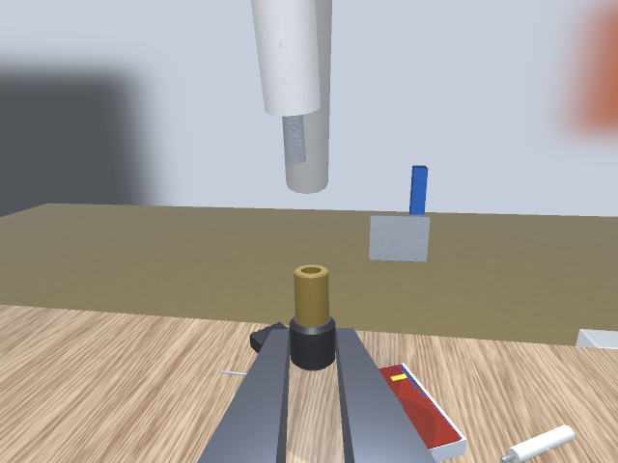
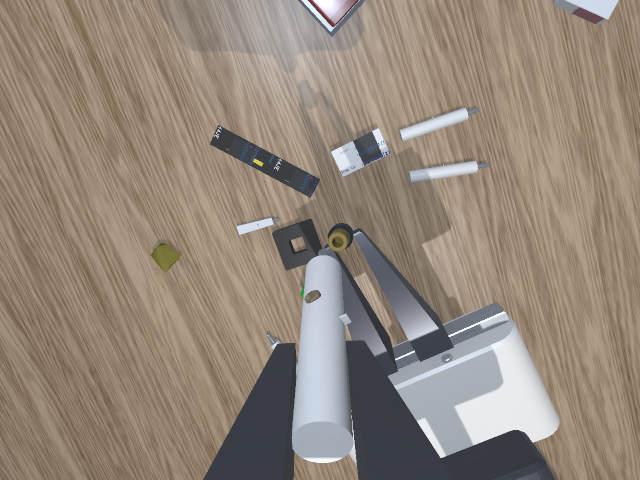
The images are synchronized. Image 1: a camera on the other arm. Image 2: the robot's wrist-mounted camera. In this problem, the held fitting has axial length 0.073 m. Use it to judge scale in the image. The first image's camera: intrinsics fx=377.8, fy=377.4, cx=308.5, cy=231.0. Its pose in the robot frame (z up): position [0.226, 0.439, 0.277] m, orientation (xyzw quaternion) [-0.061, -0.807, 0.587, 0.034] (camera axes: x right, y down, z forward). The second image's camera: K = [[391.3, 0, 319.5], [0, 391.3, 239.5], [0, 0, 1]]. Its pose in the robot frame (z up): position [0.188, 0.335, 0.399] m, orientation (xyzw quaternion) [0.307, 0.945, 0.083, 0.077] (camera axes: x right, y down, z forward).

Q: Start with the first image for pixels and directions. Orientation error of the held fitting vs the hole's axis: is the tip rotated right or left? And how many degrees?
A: Right, 3°
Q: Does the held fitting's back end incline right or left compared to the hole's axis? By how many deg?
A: Left, 3°
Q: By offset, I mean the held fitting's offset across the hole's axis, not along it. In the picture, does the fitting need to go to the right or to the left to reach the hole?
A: It needs to go to the right.
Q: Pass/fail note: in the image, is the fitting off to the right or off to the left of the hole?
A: Off to the left
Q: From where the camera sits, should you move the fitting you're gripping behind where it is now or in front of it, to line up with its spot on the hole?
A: In front
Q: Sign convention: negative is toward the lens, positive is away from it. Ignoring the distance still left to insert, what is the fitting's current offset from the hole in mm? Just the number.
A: 1.1
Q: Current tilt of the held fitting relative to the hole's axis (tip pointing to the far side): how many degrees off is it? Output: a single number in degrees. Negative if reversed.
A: 19
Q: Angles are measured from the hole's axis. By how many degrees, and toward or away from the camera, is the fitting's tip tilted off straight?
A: 19 degrees, away from the camera.
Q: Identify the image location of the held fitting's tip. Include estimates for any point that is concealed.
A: (297, 160)
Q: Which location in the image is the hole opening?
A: (311, 270)
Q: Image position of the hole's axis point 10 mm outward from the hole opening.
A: (310, 228)
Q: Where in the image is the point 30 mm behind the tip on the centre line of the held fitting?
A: (283, 3)
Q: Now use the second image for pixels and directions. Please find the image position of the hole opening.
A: (337, 242)
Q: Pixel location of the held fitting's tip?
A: (323, 253)
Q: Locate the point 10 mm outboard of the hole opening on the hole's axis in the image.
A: (335, 246)
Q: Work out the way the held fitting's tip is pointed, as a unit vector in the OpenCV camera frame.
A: [0.01, -0.44, 0.90]
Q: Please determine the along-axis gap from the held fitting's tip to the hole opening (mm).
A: 25.4 mm
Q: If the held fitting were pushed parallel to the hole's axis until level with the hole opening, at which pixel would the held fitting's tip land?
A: (330, 242)
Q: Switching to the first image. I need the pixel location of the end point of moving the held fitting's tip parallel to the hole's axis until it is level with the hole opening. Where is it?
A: (300, 268)
